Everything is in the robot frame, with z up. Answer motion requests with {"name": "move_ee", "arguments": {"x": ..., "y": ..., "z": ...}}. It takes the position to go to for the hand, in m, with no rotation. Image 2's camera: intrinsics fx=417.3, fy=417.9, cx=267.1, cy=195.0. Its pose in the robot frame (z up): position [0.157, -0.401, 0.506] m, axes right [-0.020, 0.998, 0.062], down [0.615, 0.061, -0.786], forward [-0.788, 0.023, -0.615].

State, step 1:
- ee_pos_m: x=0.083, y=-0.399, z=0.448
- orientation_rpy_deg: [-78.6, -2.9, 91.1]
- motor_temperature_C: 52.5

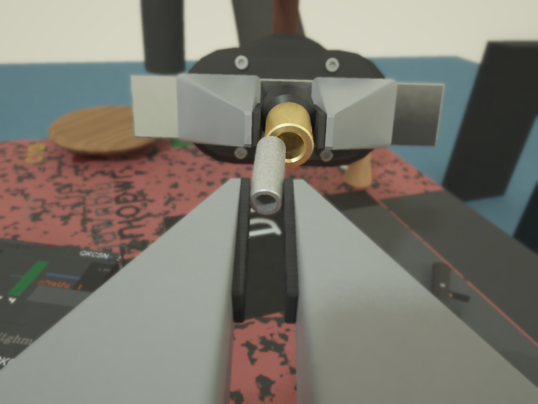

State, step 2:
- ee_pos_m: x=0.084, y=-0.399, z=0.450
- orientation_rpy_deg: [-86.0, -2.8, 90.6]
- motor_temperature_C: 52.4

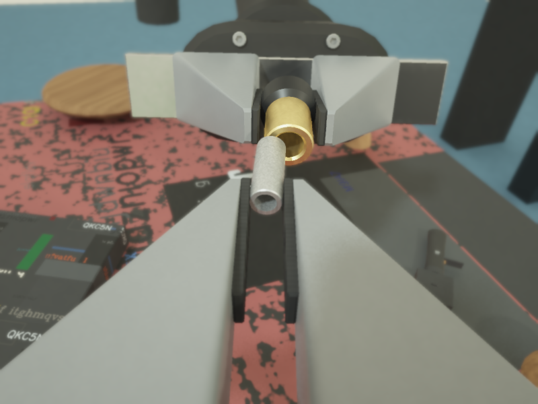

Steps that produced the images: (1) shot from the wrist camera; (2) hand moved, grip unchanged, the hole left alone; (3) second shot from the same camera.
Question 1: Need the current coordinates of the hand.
x=0.084, y=-0.399, z=0.450
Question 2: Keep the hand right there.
{"name": "move_ee", "arguments": {"x": 0.084, "y": -0.399, "z": 0.450}}
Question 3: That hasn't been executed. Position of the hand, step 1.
x=0.083, y=-0.399, z=0.448
